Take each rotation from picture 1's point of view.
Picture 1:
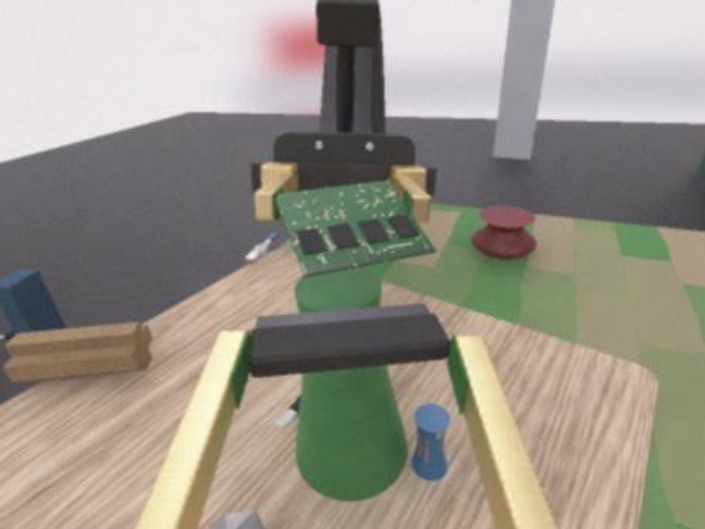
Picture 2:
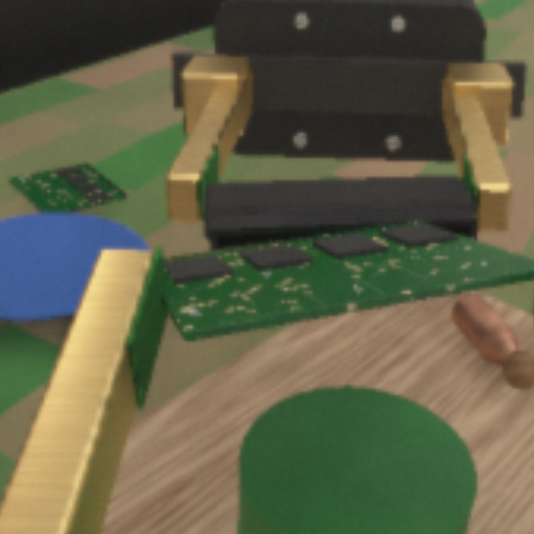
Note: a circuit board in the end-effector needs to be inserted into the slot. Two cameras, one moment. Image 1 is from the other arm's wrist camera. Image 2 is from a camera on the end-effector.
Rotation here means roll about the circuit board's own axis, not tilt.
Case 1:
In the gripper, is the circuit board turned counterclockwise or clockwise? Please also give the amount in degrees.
5.3° clockwise
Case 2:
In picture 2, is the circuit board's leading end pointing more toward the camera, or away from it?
Away
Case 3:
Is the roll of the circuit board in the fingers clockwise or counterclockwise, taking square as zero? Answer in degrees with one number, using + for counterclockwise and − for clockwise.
-5.3
